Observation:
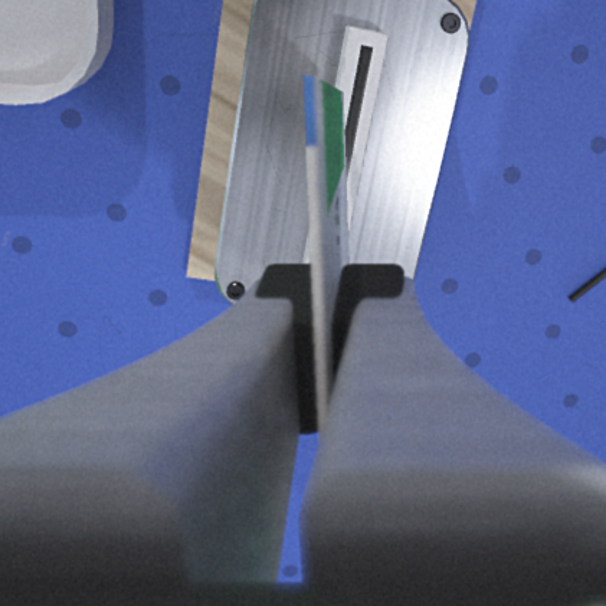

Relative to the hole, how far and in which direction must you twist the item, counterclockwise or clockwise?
Twist it 13° clockwise.
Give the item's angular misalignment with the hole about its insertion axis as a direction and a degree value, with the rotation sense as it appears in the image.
anticlockwise 13 deg
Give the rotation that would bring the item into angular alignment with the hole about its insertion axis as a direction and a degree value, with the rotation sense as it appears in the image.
clockwise 13 deg
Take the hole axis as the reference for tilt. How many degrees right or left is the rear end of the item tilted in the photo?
4° left.
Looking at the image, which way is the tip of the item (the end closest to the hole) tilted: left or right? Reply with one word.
right
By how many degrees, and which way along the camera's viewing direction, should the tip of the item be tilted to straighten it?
10° toward the camera
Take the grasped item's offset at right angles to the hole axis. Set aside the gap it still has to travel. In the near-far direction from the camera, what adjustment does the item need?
Move it nearer the camera.
